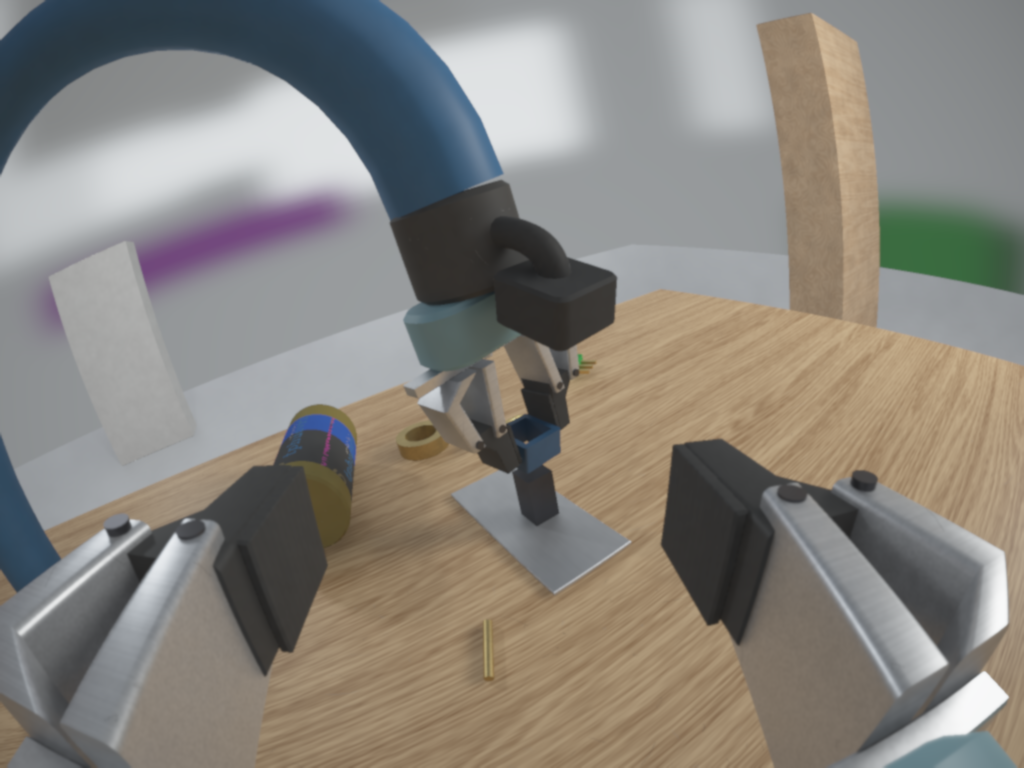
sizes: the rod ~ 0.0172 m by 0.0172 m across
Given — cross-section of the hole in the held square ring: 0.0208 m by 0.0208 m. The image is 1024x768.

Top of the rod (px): x=531, y=471
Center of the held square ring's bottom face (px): x=527, y=454
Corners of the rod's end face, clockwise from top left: x=511, y=472, x=535, y=459, x=552, y=470, x=527, y=483
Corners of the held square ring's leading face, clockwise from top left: x=492, y=456, x=526, y=436, x=561, y=452, x=527, y=474
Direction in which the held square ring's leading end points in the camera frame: [0.07, 0.91, 0.41]
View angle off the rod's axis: 56 degrees
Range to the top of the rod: 27.7 cm
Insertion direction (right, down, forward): [0.19, 0.91, 0.38]
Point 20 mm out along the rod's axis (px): x=525, y=442
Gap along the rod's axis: 11 mm
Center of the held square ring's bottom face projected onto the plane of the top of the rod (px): x=530, y=470
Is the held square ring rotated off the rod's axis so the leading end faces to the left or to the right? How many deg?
Left, 7 degrees
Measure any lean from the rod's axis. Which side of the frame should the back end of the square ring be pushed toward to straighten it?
Left
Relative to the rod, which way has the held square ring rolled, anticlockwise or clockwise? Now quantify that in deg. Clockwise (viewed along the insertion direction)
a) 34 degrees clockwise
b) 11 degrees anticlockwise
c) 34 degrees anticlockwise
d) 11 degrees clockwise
b
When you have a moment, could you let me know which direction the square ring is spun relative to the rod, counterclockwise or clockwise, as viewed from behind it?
Counterclockwise
